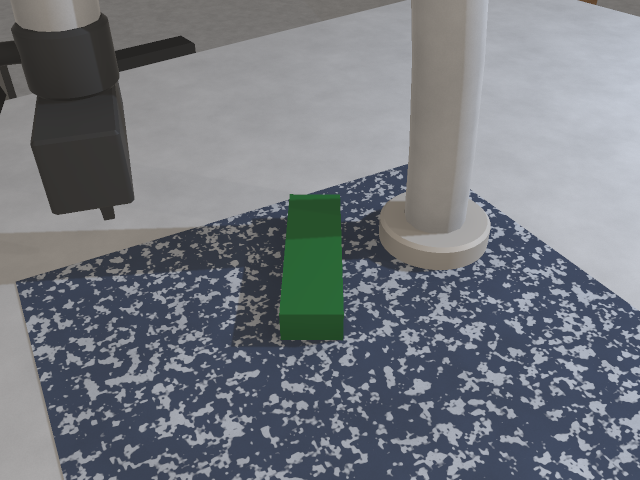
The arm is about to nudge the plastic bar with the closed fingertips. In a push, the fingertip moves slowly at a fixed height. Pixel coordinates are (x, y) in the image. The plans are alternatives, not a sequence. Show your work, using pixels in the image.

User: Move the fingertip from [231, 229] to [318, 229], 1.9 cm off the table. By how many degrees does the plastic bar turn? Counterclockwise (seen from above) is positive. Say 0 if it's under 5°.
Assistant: Center of mass: [313, 259]
Looking along the push, its line passes 3.0 cm left of the center of mass.
Pushing on the left turns it clockwise.
Answer: -21

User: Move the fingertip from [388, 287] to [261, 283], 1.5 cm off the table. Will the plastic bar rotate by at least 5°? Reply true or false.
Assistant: Center of mass: [313, 259]
Looking along the push, its line passes 3.3 cm left of the center of mass.
Pushing on the left turns it clockwise.
Answer: true

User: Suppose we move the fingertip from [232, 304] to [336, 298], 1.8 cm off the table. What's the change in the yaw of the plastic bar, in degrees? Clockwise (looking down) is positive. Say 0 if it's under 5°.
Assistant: Center of mass: [313, 259]
Looking along the push, its line passes 5.3 cm right of the center of mass.
Pushing on the right turns it counterclockwise.
Answer: -27

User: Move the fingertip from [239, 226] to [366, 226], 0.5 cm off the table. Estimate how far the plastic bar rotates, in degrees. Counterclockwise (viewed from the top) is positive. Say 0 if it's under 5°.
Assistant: Center of mass: [313, 259]
Looking along the push, its line passes 5.3 cm left of the center of mass.
Pushing on the left turns it clockwise.
Answer: -43

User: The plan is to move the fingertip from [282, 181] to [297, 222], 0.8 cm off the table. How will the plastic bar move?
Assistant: Center of mass: [313, 259]
The line of the push goes through the center of mass.
That leaves almost no lever to turn it.
Answer: It slides along with almost no turn.

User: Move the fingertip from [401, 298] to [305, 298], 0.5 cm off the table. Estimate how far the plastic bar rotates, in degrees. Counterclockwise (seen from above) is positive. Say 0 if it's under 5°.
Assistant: Center of mass: [313, 259]
Looking along the push, its line passes 3.6 cm left of the center of mass.
Pushing on the left turns it clockwise.
Answer: -23

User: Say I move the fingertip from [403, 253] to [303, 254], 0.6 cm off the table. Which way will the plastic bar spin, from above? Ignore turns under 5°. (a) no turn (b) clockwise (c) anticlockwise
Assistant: Center of mass: [313, 259]
Looking along the push, its line passes 1.4 cm right of the center of mass.
Pushing on the right turns it counterclockwise.
Answer: c

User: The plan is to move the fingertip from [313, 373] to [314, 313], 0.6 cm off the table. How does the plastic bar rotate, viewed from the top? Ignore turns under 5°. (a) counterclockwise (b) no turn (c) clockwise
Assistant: Center of mass: [313, 259]
Looking along the push, its line passes 0.1 cm right of the center of mass.
That leaves almost no lever to turn it.
Answer: b
